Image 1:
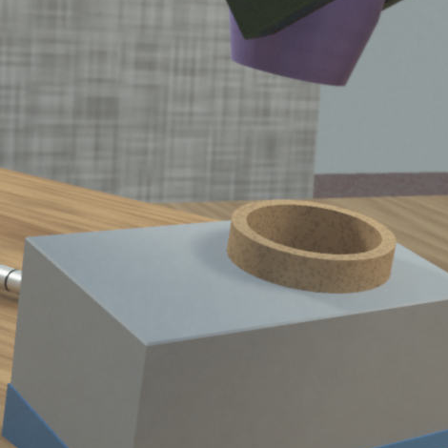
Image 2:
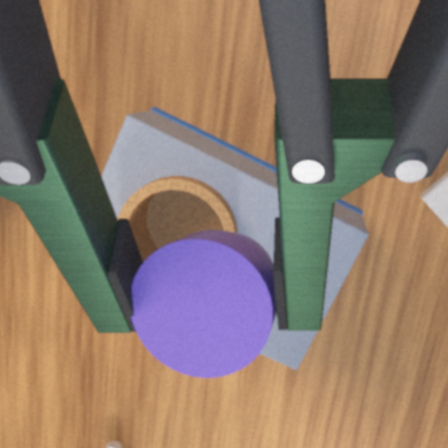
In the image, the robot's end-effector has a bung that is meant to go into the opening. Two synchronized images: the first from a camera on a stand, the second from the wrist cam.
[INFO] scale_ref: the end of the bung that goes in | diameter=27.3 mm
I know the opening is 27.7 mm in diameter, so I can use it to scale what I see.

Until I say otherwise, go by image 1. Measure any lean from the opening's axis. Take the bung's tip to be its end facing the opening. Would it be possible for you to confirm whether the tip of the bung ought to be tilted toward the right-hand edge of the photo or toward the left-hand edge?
It ought to be tilted toward the right-hand edge.
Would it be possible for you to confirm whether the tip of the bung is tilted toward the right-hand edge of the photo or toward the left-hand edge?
It is tilted toward the left-hand edge.
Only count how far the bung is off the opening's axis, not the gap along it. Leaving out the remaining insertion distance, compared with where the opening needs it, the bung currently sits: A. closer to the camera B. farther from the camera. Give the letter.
A
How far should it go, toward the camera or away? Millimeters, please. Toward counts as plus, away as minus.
-17 mm
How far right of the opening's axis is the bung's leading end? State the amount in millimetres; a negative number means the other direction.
-10
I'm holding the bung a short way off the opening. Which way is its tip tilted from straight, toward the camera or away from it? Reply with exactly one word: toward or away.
toward
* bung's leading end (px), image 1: (288, 72)
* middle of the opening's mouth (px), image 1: (314, 228)
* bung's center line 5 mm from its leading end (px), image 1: (294, 44)
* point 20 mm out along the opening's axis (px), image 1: (330, 134)
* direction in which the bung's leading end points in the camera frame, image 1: [-0.23, 0.96, 0.15]
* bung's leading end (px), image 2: (231, 275)
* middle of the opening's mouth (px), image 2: (175, 238)
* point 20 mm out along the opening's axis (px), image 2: (160, 256)
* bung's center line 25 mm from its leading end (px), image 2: (200, 310)
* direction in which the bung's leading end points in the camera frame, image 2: [0.10, -0.27, 0.96]
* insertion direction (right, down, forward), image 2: [-0.03, -0.27, 0.96]
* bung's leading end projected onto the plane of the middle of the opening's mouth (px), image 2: (245, 242)
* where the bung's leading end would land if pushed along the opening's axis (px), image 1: (260, 250)
